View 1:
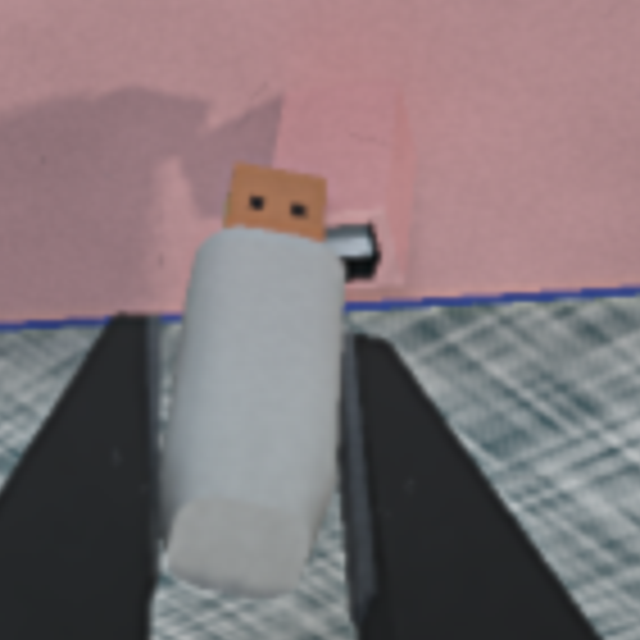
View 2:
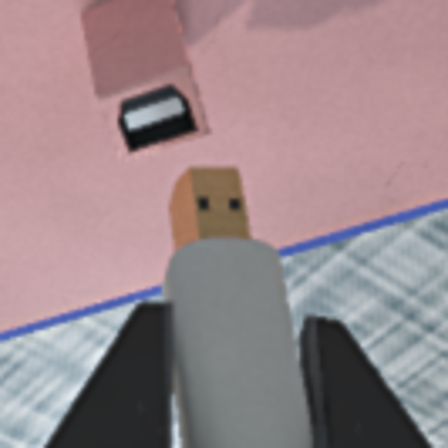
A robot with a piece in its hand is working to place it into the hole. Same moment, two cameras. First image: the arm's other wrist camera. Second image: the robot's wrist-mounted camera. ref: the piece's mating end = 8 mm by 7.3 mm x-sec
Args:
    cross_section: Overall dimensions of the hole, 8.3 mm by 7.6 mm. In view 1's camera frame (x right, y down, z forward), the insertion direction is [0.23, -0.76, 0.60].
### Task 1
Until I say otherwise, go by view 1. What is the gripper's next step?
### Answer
Tilt the piece's rear end 2.3° left and 10.6° away from the camera, pivoting on its tip. Roll it 22.7° counterclockwise, as seen from its rear end. Move the piece 6.0 mm right and 8.5 mm away from the camera. Then guide it straight in.
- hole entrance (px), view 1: [334, 254]
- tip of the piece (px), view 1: [272, 201]
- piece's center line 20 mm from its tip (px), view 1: [257, 349]
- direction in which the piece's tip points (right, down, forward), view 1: [0.20, -0.64, 0.74]
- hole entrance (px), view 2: [154, 117]
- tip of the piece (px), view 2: [207, 185]
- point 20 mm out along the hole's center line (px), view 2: [182, 235]
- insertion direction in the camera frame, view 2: [-0.06, -0.71, 0.70]
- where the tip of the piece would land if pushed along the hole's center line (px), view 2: [203, 172]
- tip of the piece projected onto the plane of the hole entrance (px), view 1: [276, 181]
